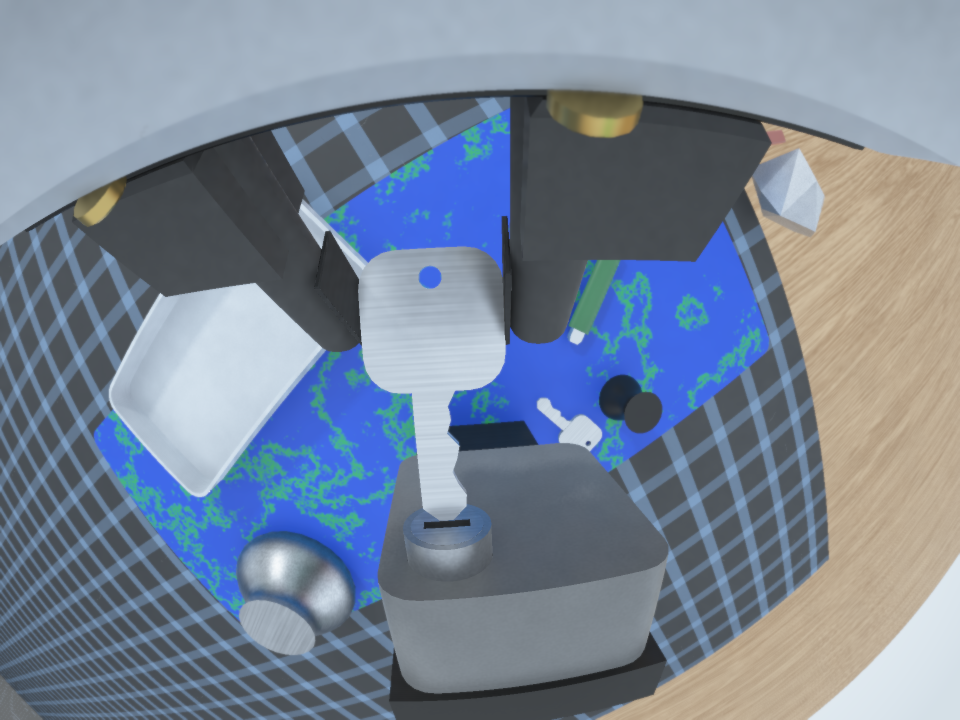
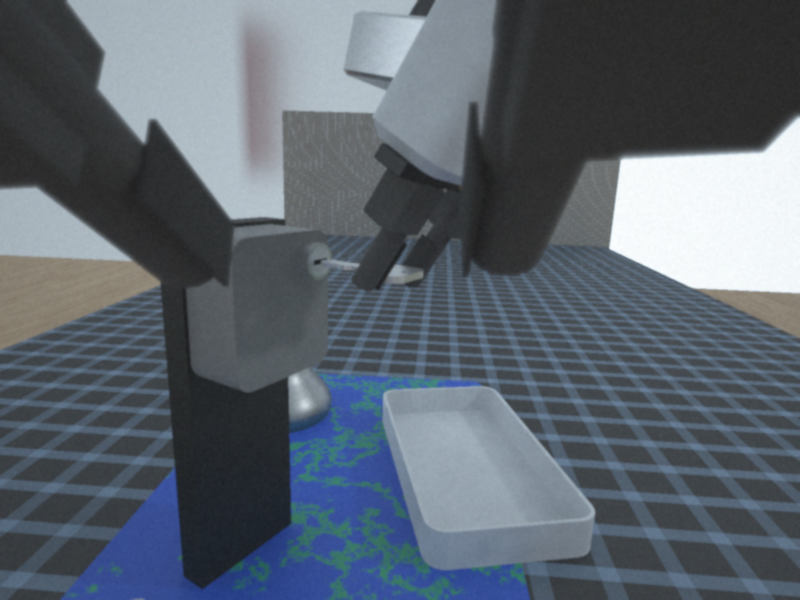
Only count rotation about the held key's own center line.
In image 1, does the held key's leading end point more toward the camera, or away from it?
away
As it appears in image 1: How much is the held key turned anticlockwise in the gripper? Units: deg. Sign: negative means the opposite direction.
7
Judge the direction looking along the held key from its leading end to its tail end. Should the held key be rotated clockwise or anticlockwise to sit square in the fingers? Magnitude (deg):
anticlockwise, 7°
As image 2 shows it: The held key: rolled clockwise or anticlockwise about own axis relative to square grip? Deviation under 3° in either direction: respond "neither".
anticlockwise
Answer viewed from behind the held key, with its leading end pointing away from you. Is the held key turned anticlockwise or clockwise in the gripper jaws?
anticlockwise
